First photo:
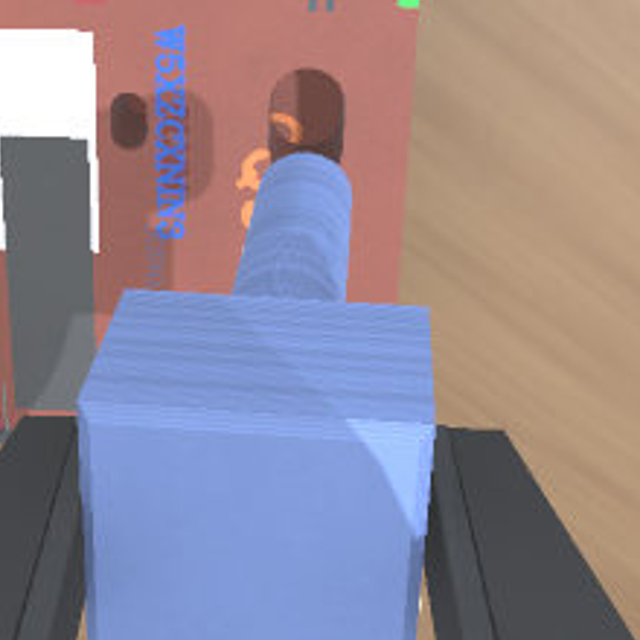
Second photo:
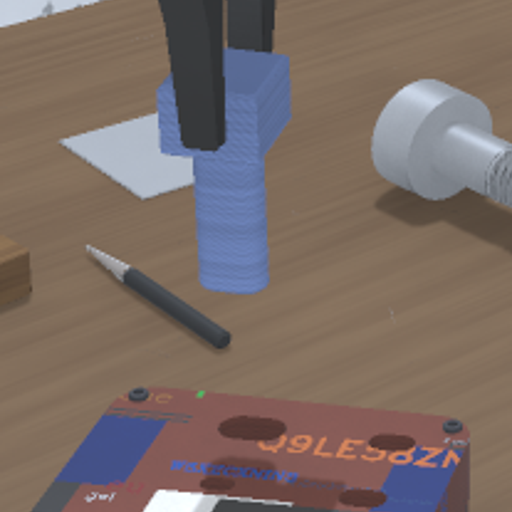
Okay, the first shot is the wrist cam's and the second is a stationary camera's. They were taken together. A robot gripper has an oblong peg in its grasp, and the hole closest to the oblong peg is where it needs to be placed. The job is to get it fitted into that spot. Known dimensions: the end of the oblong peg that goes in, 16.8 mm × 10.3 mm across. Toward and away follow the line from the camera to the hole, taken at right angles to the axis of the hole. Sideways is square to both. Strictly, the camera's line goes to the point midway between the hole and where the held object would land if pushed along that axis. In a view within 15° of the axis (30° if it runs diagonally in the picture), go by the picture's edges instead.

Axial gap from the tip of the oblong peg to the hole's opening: 43.8 mm
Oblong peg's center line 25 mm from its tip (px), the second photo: [230, 199]
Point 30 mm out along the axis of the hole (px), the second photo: [249, 330]
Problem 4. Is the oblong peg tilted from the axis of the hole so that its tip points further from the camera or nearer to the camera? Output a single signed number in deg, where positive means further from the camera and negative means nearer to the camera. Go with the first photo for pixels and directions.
0
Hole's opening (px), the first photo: [306, 127]
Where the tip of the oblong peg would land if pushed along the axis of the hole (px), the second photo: [239, 427]
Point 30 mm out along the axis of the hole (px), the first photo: [305, 204]
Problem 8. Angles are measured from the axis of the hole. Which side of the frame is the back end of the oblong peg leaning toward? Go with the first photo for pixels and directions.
Left
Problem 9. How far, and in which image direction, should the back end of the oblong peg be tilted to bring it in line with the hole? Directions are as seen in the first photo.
3° to the right
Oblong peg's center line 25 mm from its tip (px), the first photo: [287, 323]
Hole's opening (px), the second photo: [252, 428]
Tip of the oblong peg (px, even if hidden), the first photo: [303, 222]
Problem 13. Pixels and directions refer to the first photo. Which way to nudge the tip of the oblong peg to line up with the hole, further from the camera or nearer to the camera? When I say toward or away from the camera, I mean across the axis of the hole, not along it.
Further
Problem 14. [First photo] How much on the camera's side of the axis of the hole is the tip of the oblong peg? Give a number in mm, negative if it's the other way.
3.3
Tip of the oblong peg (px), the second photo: [234, 283]
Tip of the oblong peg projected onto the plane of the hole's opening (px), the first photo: [305, 104]
